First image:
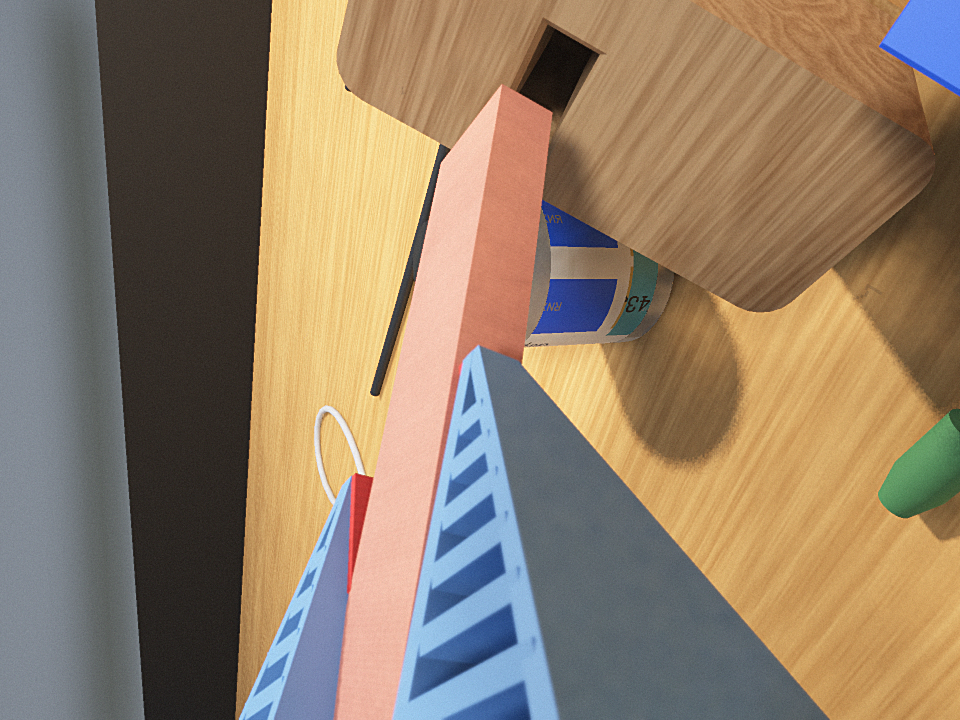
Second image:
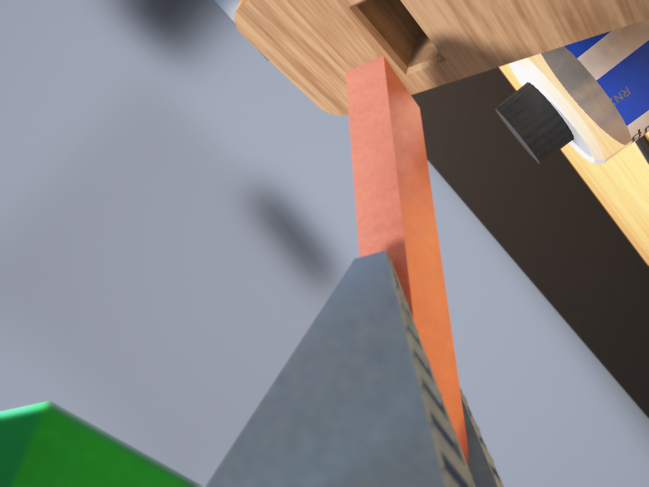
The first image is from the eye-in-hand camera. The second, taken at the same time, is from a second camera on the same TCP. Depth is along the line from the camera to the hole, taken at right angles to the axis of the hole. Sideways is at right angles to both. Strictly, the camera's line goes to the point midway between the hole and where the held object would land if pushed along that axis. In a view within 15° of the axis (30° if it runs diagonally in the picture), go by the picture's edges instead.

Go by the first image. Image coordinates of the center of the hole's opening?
[543, 97]
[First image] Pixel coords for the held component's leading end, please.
[494, 134]
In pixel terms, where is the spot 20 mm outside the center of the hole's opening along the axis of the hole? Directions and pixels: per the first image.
[509, 162]
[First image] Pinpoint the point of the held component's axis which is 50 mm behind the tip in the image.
[442, 436]
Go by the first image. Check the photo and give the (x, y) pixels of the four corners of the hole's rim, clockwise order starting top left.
[546, 26], [598, 57], [541, 158], [495, 133]
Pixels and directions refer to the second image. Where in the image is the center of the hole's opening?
[399, 34]
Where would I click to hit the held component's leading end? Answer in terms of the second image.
[384, 86]
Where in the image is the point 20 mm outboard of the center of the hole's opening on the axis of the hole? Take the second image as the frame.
[378, 109]
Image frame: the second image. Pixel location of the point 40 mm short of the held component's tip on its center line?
[402, 256]
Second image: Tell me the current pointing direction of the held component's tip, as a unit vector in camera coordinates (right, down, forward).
[-0.05, -0.91, 0.41]
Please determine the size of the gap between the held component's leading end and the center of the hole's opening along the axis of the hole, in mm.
9.7 mm
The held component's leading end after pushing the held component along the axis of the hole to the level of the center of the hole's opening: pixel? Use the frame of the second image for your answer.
[393, 52]
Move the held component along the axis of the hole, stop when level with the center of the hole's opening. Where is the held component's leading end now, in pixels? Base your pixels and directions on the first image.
[511, 104]
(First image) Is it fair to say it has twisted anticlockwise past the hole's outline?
No
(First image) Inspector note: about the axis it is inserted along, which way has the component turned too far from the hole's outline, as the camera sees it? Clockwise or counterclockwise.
clockwise
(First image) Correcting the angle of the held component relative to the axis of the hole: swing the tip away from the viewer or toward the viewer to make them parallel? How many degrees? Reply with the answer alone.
Away, 10.1°
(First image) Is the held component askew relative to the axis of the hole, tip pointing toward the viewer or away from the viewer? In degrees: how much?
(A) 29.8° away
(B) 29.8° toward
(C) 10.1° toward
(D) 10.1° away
C
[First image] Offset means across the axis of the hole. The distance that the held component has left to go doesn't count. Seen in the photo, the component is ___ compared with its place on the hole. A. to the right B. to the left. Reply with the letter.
B
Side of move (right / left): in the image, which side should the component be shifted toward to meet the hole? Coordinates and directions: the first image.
Right
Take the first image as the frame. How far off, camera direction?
4.0 mm too far from the camera.
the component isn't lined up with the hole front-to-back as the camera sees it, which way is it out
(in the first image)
back, away from the camera
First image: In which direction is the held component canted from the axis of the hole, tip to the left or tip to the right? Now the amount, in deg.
Left, 14.6°
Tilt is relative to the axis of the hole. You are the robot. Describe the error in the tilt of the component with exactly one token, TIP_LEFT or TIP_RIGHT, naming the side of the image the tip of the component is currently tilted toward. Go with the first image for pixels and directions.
TIP_LEFT
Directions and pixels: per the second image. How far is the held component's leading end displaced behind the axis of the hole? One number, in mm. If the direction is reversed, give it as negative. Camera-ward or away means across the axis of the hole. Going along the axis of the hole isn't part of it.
+5.7
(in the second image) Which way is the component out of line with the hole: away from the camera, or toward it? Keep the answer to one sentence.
It is out of line away from the camera.
